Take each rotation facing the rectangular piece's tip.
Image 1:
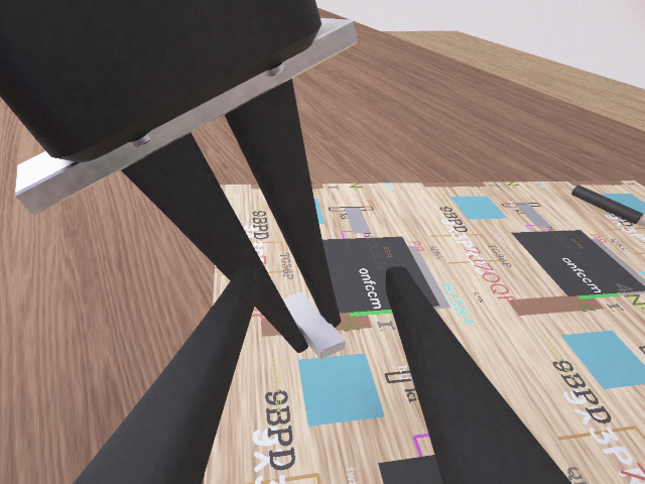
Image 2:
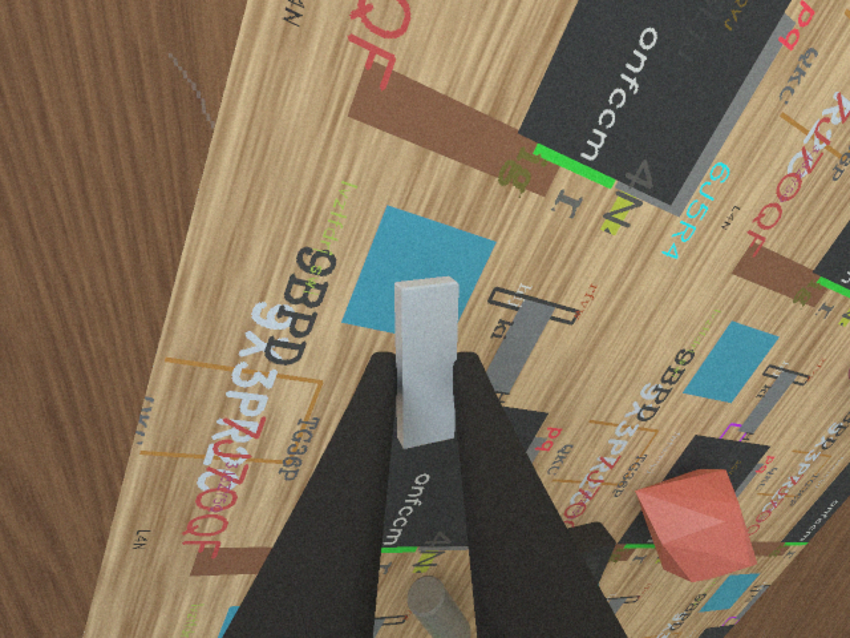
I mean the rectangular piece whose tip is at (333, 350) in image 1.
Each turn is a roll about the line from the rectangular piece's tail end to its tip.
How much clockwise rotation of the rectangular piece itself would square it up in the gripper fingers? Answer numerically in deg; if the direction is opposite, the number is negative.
-20
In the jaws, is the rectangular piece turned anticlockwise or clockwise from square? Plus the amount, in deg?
20 degrees clockwise
